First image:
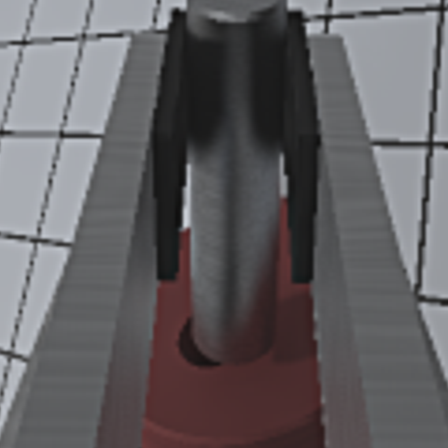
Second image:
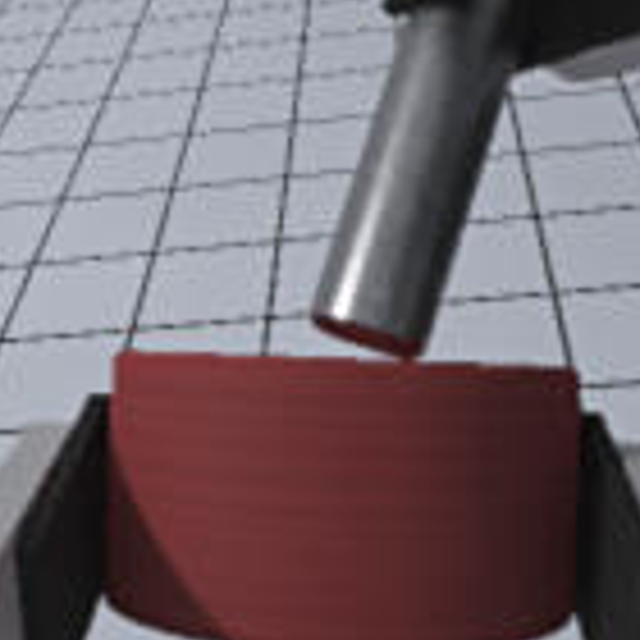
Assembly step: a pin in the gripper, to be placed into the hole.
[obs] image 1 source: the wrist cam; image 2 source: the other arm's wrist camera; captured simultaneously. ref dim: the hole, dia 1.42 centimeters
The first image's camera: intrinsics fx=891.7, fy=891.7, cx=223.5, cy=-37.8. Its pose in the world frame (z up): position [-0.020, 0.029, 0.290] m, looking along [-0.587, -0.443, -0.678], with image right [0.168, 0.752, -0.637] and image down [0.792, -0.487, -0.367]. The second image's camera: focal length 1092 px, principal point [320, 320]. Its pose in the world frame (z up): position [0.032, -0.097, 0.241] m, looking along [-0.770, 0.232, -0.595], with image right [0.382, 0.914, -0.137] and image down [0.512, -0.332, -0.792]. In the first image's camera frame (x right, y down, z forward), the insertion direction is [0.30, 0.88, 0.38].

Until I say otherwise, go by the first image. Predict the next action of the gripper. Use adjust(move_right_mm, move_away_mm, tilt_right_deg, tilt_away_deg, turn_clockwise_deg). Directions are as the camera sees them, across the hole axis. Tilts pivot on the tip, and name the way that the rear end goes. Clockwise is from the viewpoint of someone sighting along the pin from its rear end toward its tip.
adjust(-2.5, 4.1, -16, 6, 0)
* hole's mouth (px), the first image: [217, 332]
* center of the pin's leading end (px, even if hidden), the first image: [234, 333]
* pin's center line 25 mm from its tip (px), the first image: [235, 214]
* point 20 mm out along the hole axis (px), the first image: [180, 243]
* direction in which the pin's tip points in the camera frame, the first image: [0.00, 0.91, 0.42]
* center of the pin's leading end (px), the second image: [364, 341]
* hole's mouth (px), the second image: [321, 357]
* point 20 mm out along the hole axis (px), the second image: [328, 180]
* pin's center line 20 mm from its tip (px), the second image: [417, 175]
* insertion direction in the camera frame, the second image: [-0.04, 1.00, -0.03]
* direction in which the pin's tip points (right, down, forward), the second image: [-0.31, 0.94, -0.15]
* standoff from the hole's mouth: 2.0 mm
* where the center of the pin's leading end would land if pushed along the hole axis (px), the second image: [363, 359]
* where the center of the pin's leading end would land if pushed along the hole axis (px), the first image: [237, 342]
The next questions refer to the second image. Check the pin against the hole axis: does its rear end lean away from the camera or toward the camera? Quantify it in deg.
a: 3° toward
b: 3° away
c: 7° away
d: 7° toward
c
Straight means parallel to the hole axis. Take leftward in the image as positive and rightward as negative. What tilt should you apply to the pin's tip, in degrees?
-16°
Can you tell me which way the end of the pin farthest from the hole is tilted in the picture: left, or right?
Right
